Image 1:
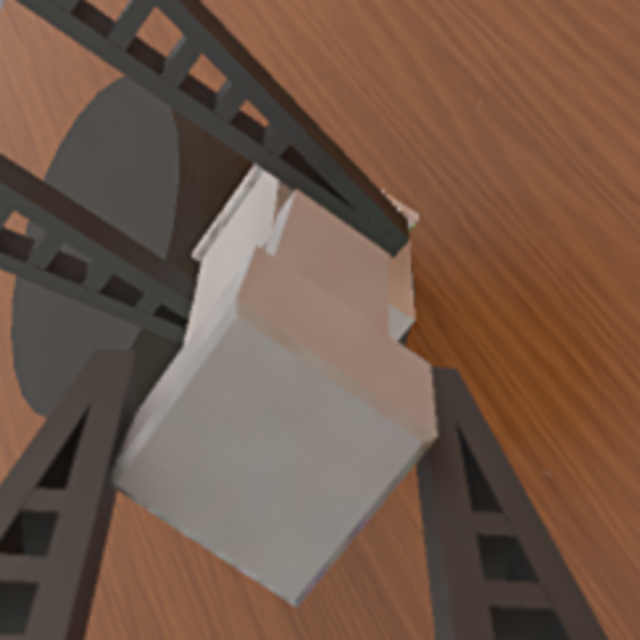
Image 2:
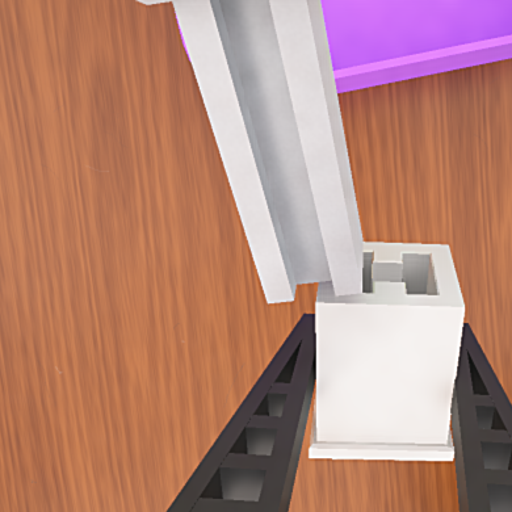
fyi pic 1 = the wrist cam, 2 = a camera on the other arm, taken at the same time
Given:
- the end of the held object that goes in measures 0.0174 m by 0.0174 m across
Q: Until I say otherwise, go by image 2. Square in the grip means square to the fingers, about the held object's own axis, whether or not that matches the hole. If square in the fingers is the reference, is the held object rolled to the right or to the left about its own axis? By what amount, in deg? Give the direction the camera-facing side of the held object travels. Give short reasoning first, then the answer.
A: Across its tip, its midline runs from (273, 275) to (362, 265)
Square in the fingers, that would run from (277, 289) to (356, 252)
So it's rolled about 32° to the left
So: 32° left

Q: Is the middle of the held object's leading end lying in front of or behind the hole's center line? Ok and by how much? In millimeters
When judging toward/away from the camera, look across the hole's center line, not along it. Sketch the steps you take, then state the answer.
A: Image 2: tip at (317, 270), hole at (388, 270)
Image 1: tip at (309, 265), hole at (296, 337)
Let g be the gap along the axis, d the offset away from image 2's camera, and s the offset to the right in image 2
s ≈ -14.0 mm
In image 2 it looks -0.7 mm out along the axis: 0.89 g + 0.45 d + 0.03 s = -0.7
In image 1 it looks 1.2 mm across the axis (right is positive): 0.87 d - 0.49 s = 1.2
Solving: g = 3.0 mm, d = -6.5 mm
So: 6.5 mm in front

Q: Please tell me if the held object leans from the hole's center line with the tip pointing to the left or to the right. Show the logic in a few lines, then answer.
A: Tip at (317, 270)
30 mm back along its center line: (281, 121)
If it were straight, that would be at (317, 110)
The difference has a component of 32.8 px to the left
At about 6.1 px/mm, that's 32.8 / 6.1 = 5.4 mm
Its tail end leans asin(5.4 / 30) = 10° that way, so its tip points to the right
So: Right

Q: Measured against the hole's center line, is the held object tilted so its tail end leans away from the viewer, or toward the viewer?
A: Toward

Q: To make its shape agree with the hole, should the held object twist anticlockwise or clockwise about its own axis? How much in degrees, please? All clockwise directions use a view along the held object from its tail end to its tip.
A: 1° anticlockwise

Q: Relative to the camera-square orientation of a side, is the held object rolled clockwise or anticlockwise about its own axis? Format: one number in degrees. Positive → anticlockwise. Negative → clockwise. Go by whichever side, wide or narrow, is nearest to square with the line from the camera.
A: -11

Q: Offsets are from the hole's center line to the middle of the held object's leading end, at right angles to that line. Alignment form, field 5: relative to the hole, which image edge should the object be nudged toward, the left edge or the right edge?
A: Right edge

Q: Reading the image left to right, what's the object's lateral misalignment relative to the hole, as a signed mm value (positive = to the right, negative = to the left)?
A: -14.0 mm
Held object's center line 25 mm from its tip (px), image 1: (299, 313)
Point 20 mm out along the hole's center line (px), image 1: (291, 408)
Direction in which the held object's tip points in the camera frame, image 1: [0.08, -0.33, 0.94]
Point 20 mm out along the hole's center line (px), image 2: (394, 176)
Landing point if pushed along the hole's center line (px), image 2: (317, 284)
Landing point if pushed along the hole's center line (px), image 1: (310, 256)

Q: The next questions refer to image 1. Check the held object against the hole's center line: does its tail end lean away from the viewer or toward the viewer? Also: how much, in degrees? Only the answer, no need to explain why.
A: 13° toward

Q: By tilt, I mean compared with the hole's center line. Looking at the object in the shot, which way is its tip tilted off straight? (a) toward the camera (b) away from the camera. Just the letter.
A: b
